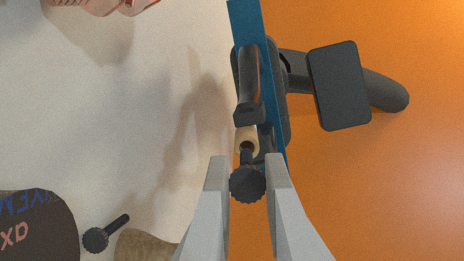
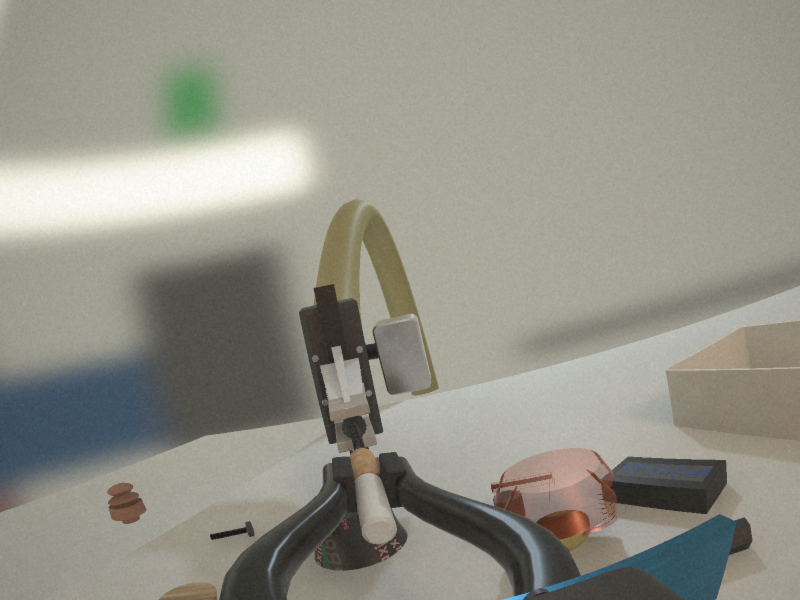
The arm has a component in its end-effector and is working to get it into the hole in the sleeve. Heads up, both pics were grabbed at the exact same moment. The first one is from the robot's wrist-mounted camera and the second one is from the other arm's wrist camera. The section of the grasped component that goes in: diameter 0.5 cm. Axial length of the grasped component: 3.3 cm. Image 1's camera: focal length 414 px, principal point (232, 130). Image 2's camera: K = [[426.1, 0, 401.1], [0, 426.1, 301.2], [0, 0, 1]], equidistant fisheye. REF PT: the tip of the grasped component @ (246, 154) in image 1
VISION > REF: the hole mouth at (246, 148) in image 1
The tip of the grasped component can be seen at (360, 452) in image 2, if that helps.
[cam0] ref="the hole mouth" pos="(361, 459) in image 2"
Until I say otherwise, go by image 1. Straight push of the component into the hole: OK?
Yes. It's lined up and straight, so slide it straight in.
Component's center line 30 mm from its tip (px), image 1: (247, 182)
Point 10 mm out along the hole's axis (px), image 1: (247, 155)
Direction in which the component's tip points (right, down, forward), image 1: [0.02, -0.24, 0.97]
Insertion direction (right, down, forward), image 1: [0.02, -0.24, 0.97]
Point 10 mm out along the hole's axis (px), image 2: (359, 449)
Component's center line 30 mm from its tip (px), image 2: (354, 427)
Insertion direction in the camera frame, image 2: [0.18, 0.06, -0.98]
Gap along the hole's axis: 0.008 m
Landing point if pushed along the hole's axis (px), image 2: (362, 460)
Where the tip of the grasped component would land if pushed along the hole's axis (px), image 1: (245, 148)
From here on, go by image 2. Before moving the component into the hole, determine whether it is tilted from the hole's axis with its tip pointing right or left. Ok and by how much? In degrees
0°
